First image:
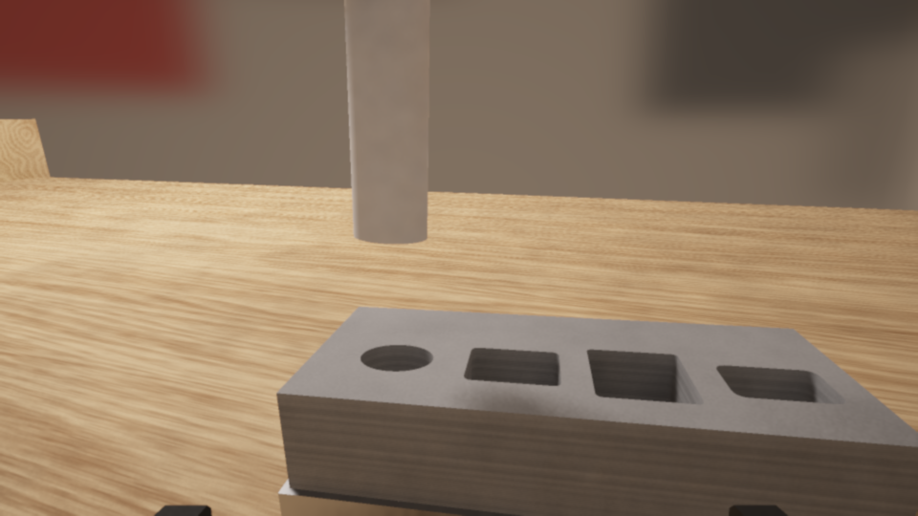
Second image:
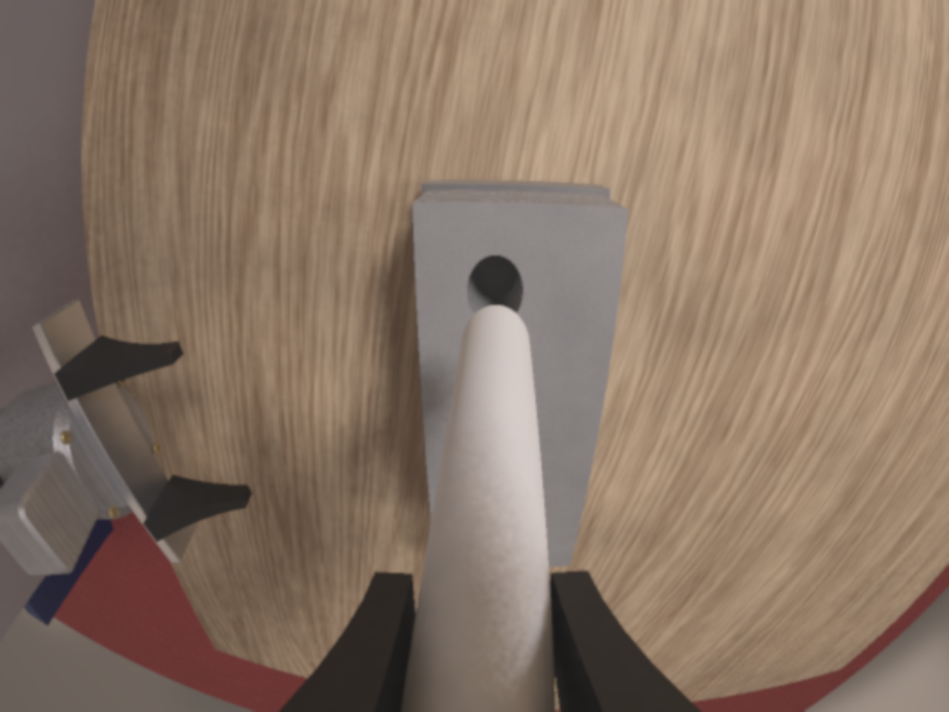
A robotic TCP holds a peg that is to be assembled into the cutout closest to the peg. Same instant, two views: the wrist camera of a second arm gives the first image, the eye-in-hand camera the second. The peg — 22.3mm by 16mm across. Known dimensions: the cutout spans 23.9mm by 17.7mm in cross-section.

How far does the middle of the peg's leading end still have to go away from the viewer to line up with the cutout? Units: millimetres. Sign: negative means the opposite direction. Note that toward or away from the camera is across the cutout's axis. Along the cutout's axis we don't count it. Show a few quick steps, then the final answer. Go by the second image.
The second image: tip at (495, 349), cutout at (495, 291)
The first image: tip at (390, 236), cutout at (396, 357)
Let g be the gap along the axis, d the offset away from the second image's camera, and s the offset to the right in the second image
s ≈ -0.1 mm
In the second image it looks 13.3 mm out along the axis: 0.33 g + 0.95 d = 13.3
In the first image it looks 35.4 mm out along the axis: 0.88 g - 0.13 d + 0.45 s = 35.4
Solving: g = 40.3 mm, d = 0.0 mm
So: 0.0
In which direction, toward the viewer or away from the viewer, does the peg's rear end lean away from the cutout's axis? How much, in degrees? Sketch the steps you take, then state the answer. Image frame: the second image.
If it were straight, the peg would be seen about 26° from end-on
It's seen about 29° from end-on
Its rear end leans 29 - 26 = 3° away from the viewer, so its tip points toward the viewer
So: 3° away
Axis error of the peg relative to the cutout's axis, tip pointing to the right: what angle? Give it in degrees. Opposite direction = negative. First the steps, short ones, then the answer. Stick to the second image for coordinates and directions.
Tip at (495, 349)
50 mm back along its center line: (488, 516)
If it were straight, that would be at (495, 506)
The difference has a component of 6.4 px to the left
At about 7.01 px/mm, that's 6.4 / 7.01 = 0.9 mm
Its rear end leans asin(0.9 / 50) = 1° that way, so its tip points to the right
So: 1
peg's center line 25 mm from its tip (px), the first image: (389, 151)
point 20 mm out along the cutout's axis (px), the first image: (393, 299)
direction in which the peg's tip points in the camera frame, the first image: [-0.03, 0.95, 0.31]
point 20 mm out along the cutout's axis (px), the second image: (495, 315)
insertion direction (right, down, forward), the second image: [0.04, -0.45, 0.89]
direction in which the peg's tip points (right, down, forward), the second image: [0.06, -0.49, 0.87]
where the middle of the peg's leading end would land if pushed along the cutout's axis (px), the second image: (494, 292)
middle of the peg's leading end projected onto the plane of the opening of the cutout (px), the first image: (397, 357)
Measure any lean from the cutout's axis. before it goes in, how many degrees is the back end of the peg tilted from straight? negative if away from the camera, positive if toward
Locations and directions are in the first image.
+2°
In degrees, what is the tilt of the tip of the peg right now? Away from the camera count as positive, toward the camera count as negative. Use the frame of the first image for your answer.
+2°
